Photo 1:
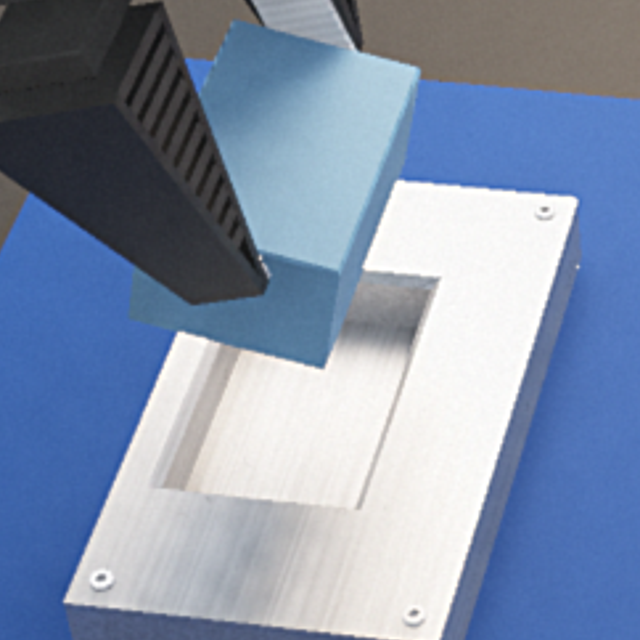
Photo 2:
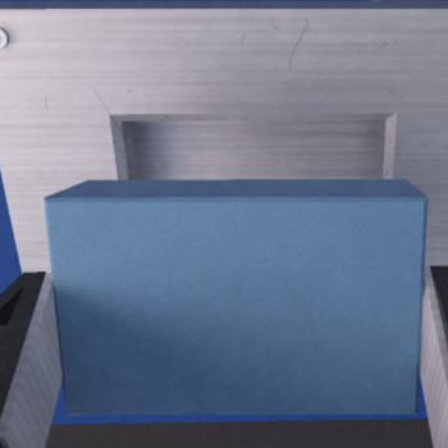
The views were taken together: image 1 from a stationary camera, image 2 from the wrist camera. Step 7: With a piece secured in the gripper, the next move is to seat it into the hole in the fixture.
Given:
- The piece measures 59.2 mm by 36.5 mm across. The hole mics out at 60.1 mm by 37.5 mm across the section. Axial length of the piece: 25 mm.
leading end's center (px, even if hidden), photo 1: (270, 240)
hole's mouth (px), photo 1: (299, 378)
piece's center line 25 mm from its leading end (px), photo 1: (285, 141)
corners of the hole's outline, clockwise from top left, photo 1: (249, 264), (430, 282), (353, 501), (159, 480)
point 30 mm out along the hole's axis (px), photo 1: (281, 263)
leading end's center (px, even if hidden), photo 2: (250, 273)
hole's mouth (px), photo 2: (256, 201)
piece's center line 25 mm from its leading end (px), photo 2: (238, 311)
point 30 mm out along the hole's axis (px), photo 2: (251, 255)
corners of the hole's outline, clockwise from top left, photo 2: (119, 123), (387, 121), (378, 270), (137, 273)
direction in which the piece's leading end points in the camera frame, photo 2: [0.00, -0.28, 0.96]
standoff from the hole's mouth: 36 mm
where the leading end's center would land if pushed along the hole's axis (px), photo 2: (256, 206)
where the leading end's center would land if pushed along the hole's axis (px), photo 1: (292, 377)
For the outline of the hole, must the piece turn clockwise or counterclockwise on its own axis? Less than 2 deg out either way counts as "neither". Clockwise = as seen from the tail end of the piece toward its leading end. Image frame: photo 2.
neither
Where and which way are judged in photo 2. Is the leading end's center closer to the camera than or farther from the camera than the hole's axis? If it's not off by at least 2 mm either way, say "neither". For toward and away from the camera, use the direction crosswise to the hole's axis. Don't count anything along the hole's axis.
neither
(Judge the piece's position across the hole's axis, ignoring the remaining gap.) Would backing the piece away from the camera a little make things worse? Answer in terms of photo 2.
Yes
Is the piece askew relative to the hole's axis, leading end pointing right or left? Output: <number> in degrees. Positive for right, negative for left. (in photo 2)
3
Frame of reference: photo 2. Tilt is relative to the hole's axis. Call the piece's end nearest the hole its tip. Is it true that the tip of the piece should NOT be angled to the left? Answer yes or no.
no
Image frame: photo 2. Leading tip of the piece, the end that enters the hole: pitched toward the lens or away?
Away
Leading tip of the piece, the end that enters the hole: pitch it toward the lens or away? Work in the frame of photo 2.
Toward the lens
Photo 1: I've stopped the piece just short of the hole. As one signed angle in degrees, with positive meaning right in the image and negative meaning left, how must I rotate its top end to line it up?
-12°
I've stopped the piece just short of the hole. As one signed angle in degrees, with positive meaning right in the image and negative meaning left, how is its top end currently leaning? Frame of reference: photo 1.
12°
